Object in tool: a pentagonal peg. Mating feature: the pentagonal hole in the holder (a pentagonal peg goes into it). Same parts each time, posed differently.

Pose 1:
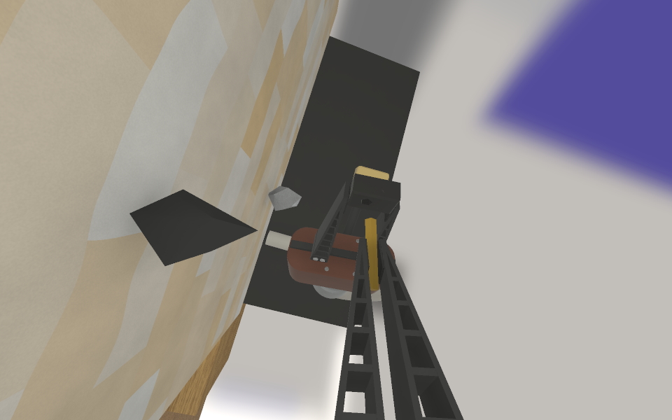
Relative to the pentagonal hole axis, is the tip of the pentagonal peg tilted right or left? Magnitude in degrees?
6° left
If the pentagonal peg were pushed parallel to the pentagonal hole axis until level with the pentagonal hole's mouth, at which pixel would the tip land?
[372, 202]
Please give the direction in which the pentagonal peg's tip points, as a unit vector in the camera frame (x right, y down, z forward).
[0.05, -0.88, 0.47]

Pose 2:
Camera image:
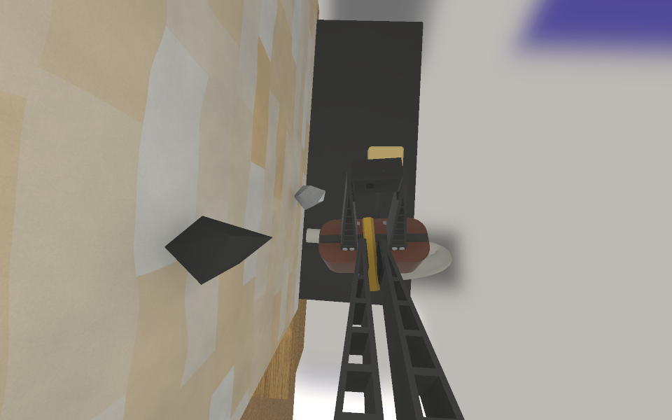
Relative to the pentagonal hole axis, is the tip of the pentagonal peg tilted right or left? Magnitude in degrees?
2° left
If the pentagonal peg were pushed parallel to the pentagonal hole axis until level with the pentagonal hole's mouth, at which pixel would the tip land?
[366, 187]
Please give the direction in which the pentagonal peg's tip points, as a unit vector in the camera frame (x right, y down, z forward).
[-0.04, -0.96, 0.29]

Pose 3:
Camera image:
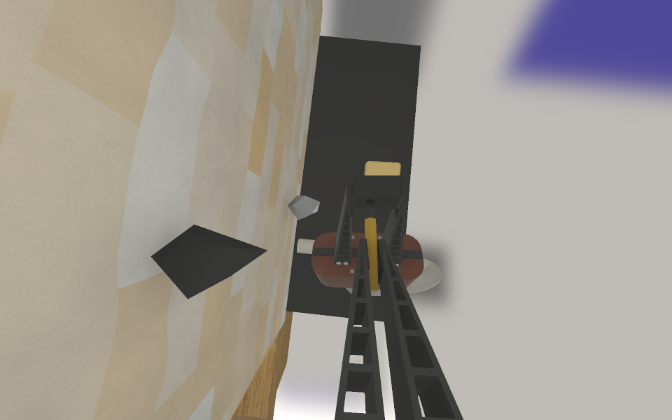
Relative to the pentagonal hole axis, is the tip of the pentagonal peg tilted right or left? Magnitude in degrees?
0°
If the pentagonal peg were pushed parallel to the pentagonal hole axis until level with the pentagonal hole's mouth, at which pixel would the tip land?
[370, 203]
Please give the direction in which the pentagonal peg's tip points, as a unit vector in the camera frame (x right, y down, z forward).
[0.04, -0.91, 0.42]

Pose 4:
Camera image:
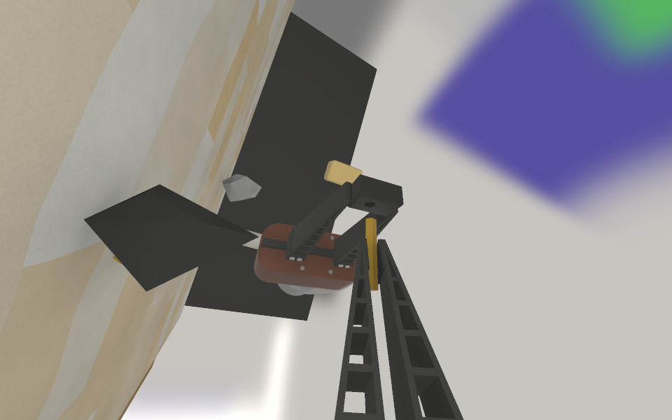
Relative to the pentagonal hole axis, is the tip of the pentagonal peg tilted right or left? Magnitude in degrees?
0°
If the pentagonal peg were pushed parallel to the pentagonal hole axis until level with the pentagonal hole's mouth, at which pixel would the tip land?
[370, 206]
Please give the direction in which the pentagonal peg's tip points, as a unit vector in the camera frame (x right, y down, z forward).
[0.06, -0.89, 0.45]

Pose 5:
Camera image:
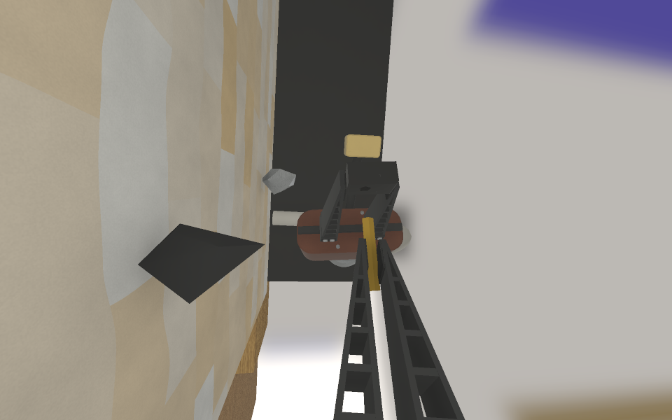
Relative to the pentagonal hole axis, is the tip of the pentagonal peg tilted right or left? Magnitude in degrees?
0°
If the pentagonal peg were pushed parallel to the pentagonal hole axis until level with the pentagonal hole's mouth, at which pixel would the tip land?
[364, 189]
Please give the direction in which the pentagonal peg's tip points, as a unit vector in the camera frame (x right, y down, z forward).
[-0.04, -0.95, 0.30]

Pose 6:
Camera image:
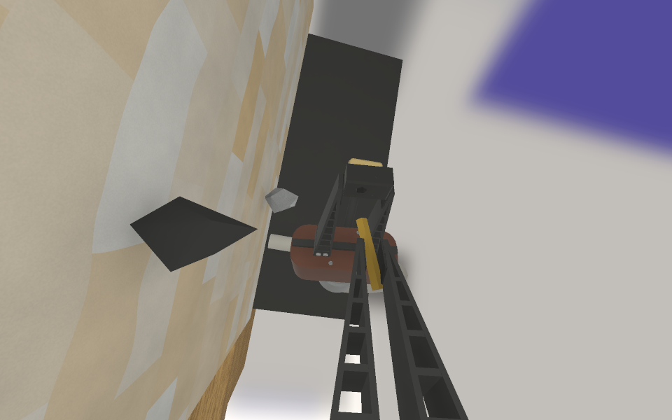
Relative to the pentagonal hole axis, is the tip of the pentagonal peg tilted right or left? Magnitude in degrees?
12° left
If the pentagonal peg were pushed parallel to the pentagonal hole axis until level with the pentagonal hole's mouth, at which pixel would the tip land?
[361, 190]
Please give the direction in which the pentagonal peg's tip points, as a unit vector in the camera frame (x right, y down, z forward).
[-0.17, -0.89, 0.42]

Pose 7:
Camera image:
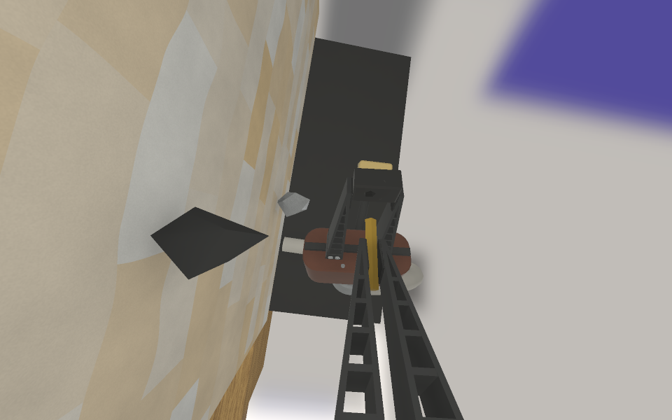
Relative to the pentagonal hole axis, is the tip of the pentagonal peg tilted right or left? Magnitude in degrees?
0°
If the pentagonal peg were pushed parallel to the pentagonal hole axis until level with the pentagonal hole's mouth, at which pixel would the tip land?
[369, 194]
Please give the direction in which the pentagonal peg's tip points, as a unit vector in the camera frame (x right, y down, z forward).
[0.05, -0.88, 0.47]

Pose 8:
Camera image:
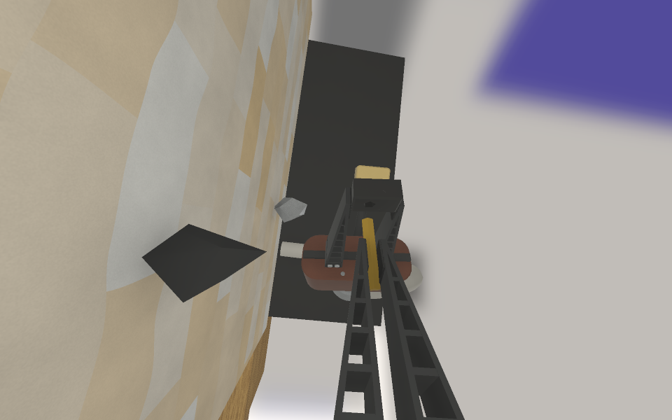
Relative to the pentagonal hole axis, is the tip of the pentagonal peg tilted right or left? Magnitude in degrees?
3° left
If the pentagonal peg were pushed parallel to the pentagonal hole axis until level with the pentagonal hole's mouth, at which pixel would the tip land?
[366, 204]
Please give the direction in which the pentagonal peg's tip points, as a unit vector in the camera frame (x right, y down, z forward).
[-0.02, -0.88, 0.47]
